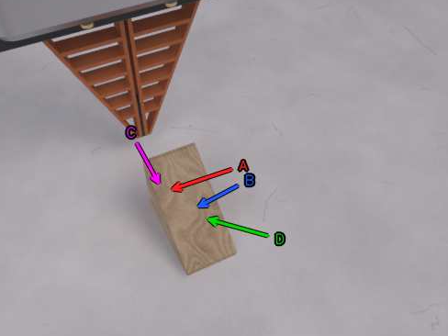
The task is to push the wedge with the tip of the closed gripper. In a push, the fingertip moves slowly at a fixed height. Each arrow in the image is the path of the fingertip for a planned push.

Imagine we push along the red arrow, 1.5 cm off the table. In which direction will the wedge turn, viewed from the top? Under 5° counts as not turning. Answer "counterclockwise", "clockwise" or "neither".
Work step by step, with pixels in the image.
The push goes from [231, 169] to [173, 189].
In the image, it goes mostly left.
The center of mass is at [185, 205].
The push's line passes above the center of mass.
Pushing left, above the center of mass, turns it counterclockwise.
Answer: counterclockwise
